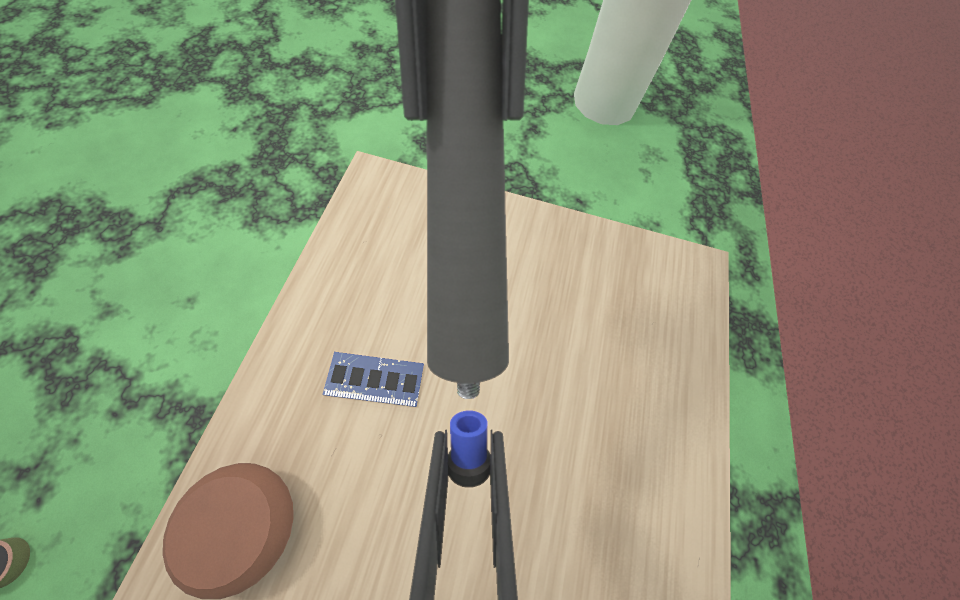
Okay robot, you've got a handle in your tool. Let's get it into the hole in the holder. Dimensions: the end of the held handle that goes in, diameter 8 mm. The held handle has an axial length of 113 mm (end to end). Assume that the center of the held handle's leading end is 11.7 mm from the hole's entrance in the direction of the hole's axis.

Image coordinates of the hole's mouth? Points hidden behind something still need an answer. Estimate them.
[468, 423]

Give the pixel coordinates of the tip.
[468, 392]

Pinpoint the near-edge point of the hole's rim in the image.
[468, 431]

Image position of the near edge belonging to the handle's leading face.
[468, 399]

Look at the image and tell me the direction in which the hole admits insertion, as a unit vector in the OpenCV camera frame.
[0.00, 0.91, 0.41]

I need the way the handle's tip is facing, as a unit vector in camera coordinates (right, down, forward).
[0.00, 0.92, 0.40]

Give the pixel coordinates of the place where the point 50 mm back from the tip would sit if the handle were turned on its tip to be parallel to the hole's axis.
[466, 254]

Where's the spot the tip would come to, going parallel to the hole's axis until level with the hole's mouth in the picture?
[468, 418]

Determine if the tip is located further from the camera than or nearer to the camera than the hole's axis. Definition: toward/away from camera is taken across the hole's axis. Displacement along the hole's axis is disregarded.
further
